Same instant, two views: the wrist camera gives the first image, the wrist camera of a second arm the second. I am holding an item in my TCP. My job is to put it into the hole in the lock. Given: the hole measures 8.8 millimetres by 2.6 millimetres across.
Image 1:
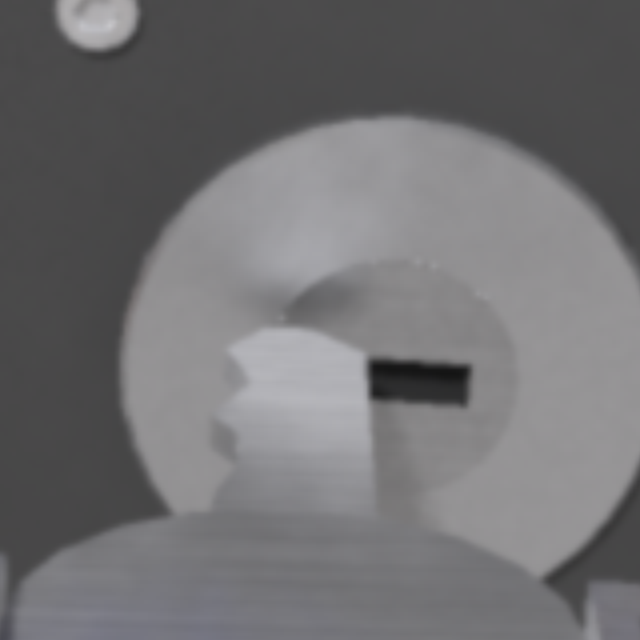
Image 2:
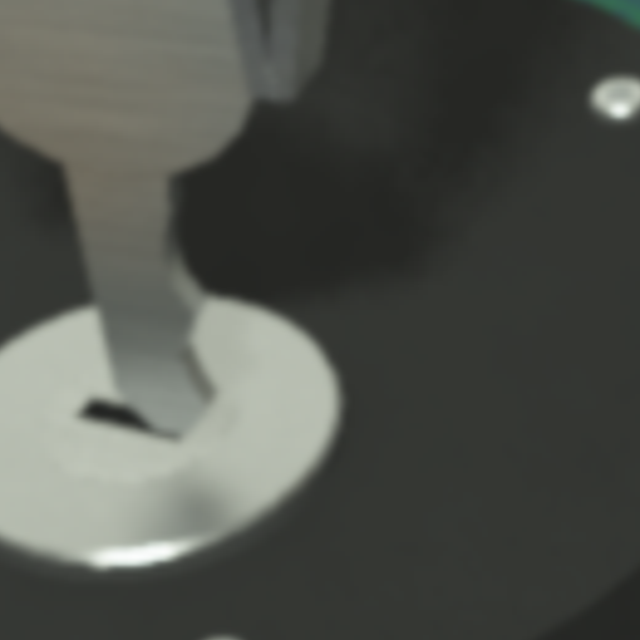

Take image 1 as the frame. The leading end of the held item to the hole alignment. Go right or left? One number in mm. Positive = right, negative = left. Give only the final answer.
5.6
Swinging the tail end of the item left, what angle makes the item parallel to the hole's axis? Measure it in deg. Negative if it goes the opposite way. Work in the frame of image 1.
1
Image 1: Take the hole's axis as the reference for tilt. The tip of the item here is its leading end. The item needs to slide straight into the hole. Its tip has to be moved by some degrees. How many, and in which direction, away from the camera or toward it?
2 degrees, away from the camera.
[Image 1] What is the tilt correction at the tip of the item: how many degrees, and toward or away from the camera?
2° away from the camera
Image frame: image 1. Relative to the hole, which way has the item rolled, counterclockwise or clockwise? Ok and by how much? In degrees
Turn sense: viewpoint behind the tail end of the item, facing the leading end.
counterclockwise, 2 degrees
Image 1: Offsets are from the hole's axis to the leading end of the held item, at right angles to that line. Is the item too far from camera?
No
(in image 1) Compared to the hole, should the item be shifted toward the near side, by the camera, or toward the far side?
Toward the far side, 3.3 mm.
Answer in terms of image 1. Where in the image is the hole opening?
(390, 380)
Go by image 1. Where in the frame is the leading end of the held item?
(287, 344)
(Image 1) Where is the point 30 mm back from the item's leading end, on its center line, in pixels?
(290, 616)
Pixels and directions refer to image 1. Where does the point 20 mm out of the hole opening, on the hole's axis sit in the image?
(395, 535)
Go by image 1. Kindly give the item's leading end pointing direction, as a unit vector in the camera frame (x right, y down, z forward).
[0.04, -0.34, 0.94]
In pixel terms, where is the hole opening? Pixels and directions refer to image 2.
(134, 419)
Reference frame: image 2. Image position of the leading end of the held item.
(178, 426)
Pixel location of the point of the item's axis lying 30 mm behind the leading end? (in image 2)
(102, 65)
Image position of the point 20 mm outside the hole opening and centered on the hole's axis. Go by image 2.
(86, 198)
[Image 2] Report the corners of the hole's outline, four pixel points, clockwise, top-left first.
(91, 396), (196, 420), (179, 442), (74, 418)
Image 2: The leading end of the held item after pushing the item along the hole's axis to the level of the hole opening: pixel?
(185, 460)
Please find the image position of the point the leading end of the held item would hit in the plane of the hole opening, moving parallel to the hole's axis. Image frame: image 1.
(288, 322)
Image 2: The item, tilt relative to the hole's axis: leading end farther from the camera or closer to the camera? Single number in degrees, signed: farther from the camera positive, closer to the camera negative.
-3
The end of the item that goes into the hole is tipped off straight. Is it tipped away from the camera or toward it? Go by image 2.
toward
